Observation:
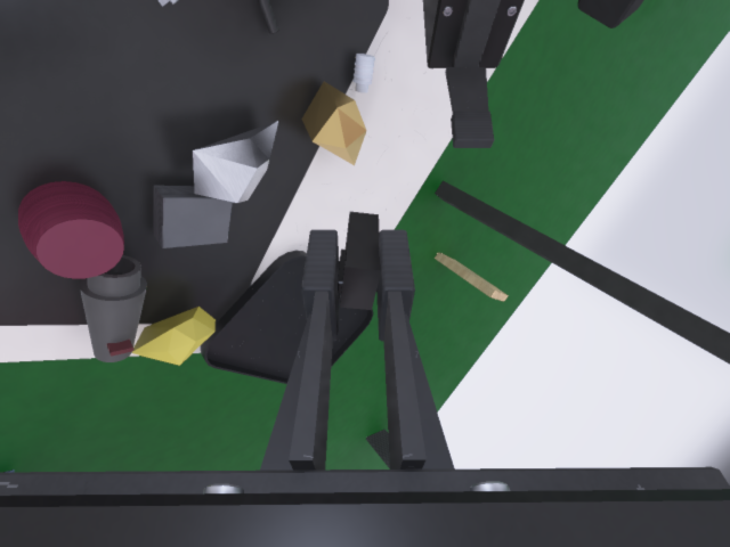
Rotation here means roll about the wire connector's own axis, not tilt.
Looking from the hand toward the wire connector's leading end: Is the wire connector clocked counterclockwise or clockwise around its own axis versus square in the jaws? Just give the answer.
Clockwise
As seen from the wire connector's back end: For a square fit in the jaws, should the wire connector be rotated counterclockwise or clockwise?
Counterclockwise
